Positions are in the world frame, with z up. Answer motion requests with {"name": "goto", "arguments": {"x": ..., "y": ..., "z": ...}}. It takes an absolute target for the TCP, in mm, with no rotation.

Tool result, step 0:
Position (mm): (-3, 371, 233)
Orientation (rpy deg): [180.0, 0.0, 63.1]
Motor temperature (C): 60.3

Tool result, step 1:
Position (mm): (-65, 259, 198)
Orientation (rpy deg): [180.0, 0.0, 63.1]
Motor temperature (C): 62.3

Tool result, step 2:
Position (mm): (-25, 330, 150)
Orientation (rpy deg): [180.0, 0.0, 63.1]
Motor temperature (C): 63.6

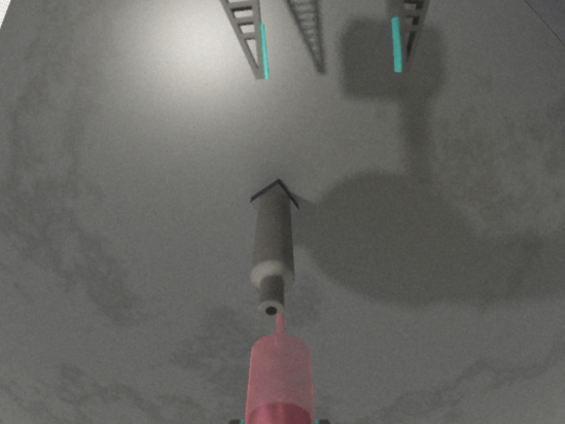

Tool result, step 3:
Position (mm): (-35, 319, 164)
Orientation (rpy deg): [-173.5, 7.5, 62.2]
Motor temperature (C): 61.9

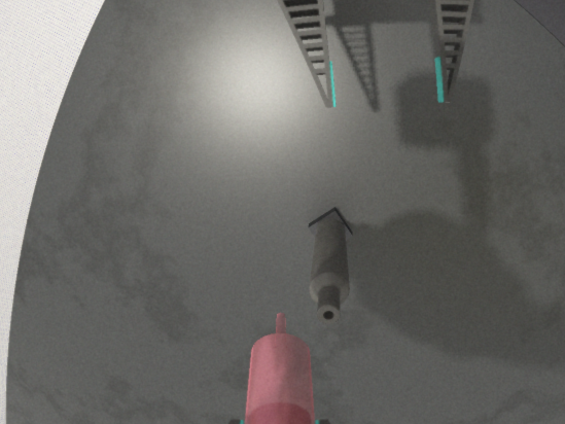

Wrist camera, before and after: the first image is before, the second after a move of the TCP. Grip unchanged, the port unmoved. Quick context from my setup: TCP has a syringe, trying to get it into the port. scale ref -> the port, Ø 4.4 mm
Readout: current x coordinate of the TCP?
-35
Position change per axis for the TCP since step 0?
(-32, -52, -69)
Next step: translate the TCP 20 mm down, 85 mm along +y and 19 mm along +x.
{"name": "goto", "arguments": {"x": -16, "y": 404, "z": 144}}
